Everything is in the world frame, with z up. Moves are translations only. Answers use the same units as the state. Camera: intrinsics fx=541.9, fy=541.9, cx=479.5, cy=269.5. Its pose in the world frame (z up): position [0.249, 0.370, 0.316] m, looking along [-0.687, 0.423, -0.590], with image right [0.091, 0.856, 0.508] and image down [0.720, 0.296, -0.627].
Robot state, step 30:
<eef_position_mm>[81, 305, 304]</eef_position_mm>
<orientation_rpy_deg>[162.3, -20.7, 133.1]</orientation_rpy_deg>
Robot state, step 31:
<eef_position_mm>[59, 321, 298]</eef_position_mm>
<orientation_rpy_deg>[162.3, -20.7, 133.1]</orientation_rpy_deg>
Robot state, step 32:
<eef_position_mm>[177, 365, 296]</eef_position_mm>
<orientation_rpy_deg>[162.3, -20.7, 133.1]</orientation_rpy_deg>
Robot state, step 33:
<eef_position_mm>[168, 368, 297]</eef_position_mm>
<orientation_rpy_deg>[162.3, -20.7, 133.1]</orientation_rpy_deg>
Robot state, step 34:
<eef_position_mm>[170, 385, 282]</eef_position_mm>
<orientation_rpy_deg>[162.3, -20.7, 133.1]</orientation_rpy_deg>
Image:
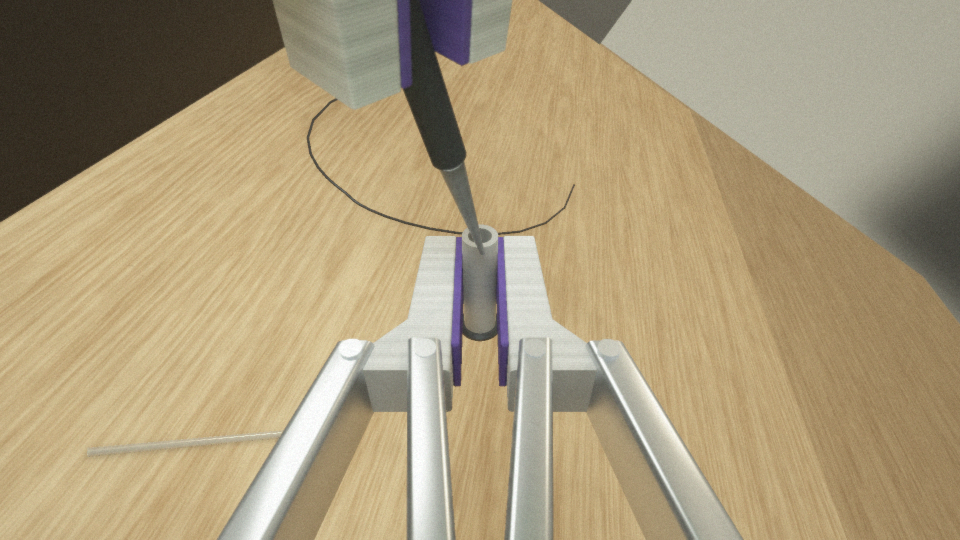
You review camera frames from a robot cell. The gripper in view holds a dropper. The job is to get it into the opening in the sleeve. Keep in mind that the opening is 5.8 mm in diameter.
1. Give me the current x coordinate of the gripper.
170 mm

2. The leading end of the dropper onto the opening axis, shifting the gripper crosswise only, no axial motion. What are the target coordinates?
[162, 385, 282]

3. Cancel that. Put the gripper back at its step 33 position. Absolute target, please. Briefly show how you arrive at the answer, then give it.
Now at [170, 385, 282]
Move by [-2, -17, 15]
x: 170 - 2 = 168
y: 385 - 17 = 368
z: 282 + 15 = 297
So: [168, 368, 297]
